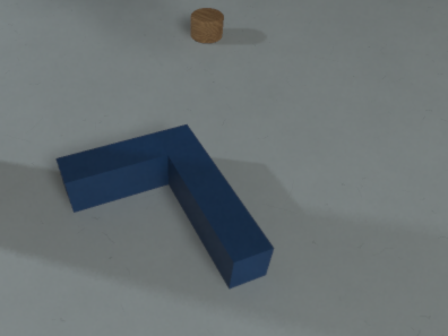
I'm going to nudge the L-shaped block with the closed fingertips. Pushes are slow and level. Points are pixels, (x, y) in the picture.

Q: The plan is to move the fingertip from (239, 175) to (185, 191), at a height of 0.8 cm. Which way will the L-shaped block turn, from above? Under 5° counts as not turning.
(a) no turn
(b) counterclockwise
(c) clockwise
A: a
